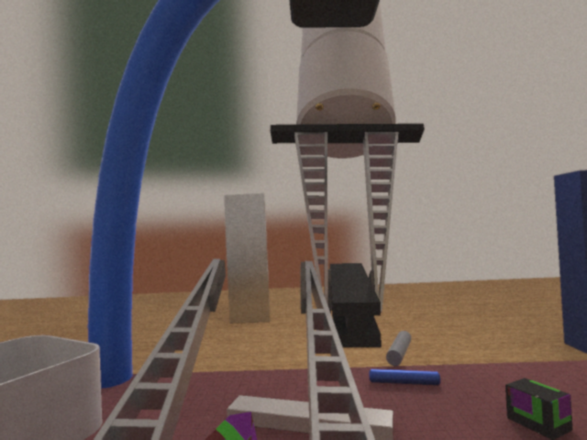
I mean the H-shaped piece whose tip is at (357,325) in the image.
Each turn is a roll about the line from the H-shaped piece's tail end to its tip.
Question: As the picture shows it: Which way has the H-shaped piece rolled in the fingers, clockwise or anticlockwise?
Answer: Anticlockwise
